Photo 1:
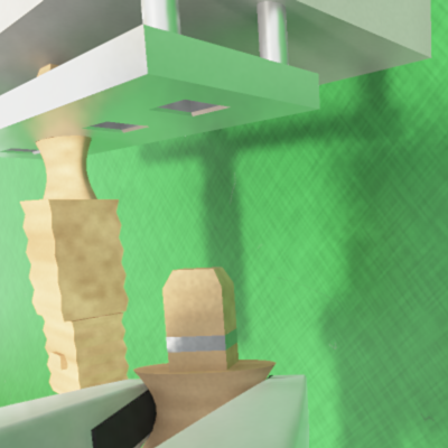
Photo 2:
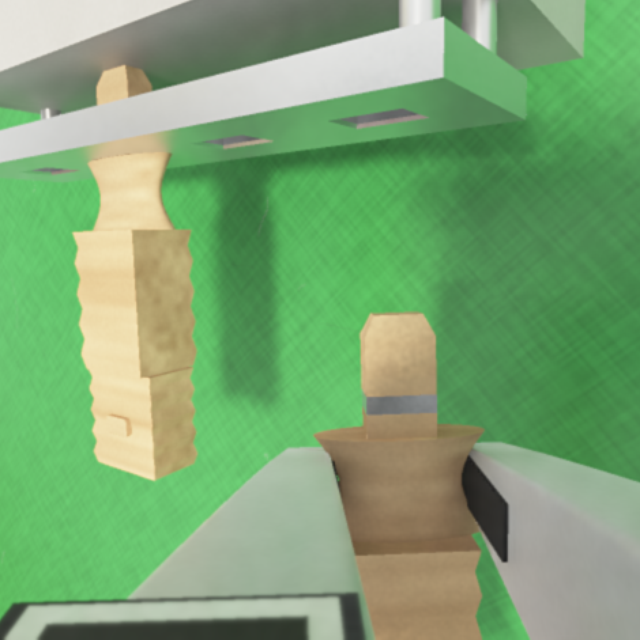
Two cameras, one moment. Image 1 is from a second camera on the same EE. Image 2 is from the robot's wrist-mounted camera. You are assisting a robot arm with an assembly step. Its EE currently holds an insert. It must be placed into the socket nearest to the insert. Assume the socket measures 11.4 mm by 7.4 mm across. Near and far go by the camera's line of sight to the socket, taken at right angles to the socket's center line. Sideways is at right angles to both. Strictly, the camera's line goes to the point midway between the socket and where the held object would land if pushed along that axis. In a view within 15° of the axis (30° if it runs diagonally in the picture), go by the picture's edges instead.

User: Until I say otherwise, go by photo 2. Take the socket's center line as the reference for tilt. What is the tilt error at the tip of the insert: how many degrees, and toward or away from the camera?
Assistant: 2° away from the camera

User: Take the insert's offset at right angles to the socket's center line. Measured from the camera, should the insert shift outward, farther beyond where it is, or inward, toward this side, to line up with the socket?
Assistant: Outward

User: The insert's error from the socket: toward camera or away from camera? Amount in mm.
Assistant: Toward camera, 5.2 mm.

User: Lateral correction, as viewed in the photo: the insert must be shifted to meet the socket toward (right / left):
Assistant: Left

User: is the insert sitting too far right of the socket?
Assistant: yes

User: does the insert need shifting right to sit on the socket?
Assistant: no
